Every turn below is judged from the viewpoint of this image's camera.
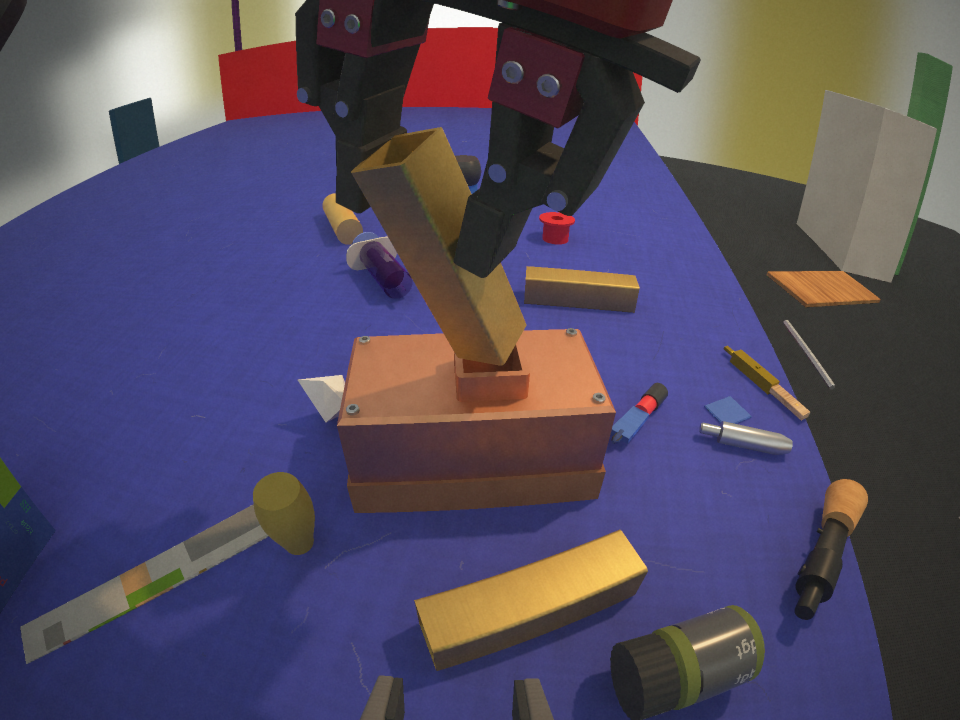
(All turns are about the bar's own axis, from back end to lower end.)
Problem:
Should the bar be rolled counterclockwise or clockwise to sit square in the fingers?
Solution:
clockwise
